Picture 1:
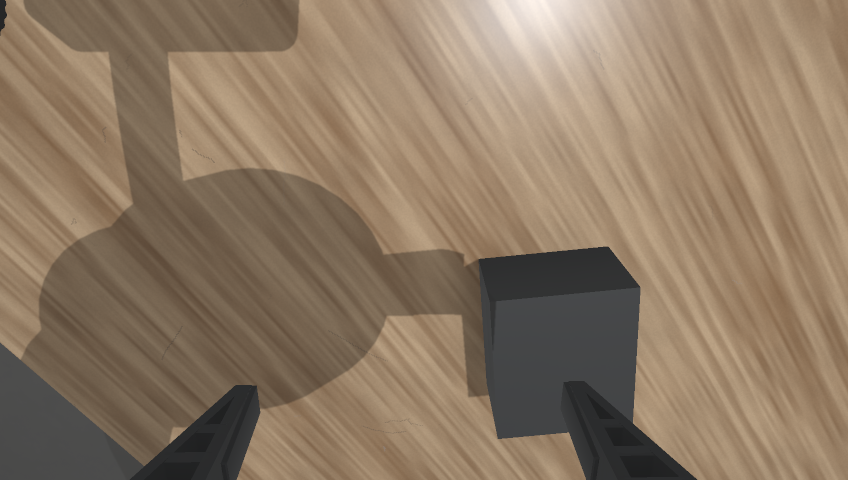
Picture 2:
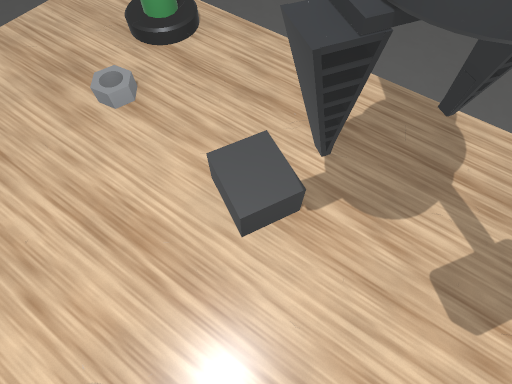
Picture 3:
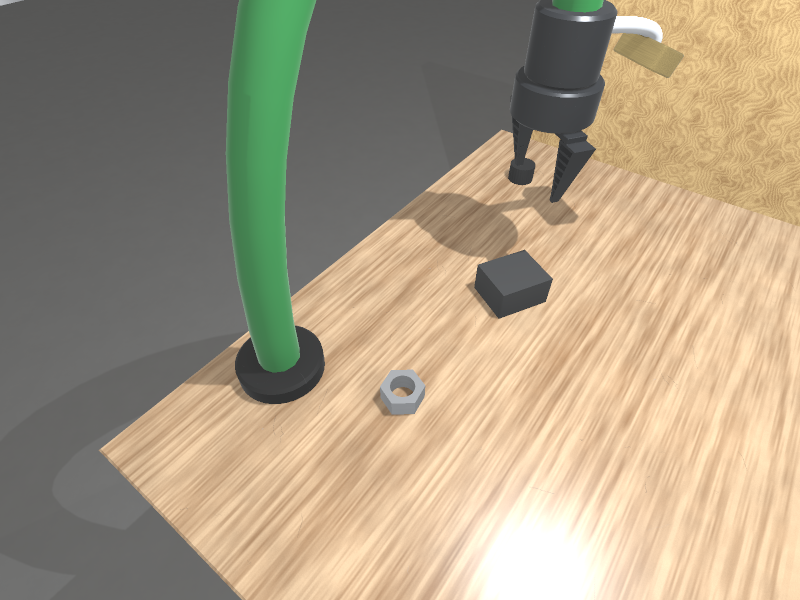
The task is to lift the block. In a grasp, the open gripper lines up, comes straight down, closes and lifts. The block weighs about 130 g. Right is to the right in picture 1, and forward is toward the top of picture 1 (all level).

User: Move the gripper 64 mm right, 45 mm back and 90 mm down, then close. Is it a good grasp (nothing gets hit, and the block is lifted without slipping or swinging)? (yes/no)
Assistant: yes
